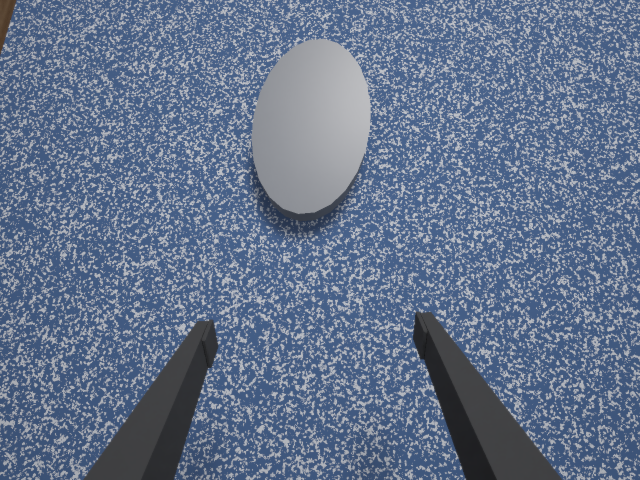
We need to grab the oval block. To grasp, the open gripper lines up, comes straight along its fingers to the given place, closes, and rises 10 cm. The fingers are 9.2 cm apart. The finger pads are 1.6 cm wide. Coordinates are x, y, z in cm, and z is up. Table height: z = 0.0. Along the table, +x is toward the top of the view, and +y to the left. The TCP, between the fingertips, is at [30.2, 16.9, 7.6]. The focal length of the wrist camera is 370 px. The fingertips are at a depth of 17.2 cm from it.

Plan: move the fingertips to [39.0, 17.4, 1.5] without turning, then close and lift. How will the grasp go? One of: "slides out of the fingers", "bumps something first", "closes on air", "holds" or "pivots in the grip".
slides out of the fingers
